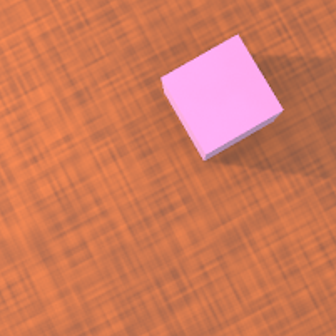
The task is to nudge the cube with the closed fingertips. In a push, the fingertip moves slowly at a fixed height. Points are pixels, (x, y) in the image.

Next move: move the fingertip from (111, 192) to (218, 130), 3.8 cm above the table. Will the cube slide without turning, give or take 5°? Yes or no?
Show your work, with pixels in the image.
In the image, it goes mostly right.
The center of mass is at (220, 100). Projected to the push's height, it's at (221, 95).
The push's line passes below the center of mass.
Pushing right, below the center of mass, turns it counterclockwise.
Answer: No
